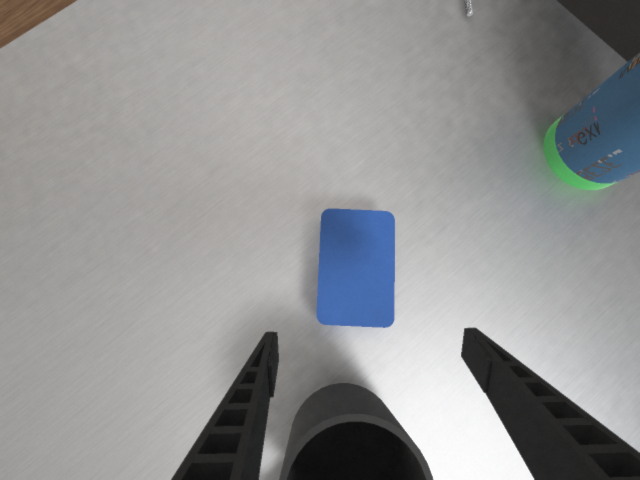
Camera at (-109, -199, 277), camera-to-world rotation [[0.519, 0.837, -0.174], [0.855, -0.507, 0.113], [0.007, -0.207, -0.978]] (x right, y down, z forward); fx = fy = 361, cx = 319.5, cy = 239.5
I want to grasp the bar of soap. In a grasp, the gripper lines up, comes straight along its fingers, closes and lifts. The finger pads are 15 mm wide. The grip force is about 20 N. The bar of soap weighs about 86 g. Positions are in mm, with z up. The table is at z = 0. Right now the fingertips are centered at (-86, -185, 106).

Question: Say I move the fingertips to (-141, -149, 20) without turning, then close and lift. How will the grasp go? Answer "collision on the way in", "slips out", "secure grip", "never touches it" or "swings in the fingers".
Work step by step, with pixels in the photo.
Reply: Open fingertips: (294, 241) and (410, 239)
Their height above the table: 20 mm
Way in: clear.
The fingers overlap it by 9 mm from their tips.
Width at the pads: 54 mm
Once gripped, the pads press on it head-on.
Weight: about 86 g
Center of mass: (354, 268)
The pads can hold that.
Answer: secure grip

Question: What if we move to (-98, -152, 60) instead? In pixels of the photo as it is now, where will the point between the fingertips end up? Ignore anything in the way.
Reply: (393, 290)

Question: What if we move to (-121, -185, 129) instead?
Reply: (331, 271)
